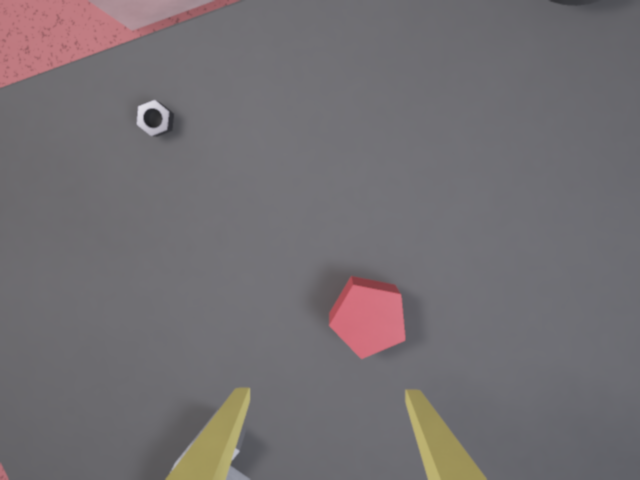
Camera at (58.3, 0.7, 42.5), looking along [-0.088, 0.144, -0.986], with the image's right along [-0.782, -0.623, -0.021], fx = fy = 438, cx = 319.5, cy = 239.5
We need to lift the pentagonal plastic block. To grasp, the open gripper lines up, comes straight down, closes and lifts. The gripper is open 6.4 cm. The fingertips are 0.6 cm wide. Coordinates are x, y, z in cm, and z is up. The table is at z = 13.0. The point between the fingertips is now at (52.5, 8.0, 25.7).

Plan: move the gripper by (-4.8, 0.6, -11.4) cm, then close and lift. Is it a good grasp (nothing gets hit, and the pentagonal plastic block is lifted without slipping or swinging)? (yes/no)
no
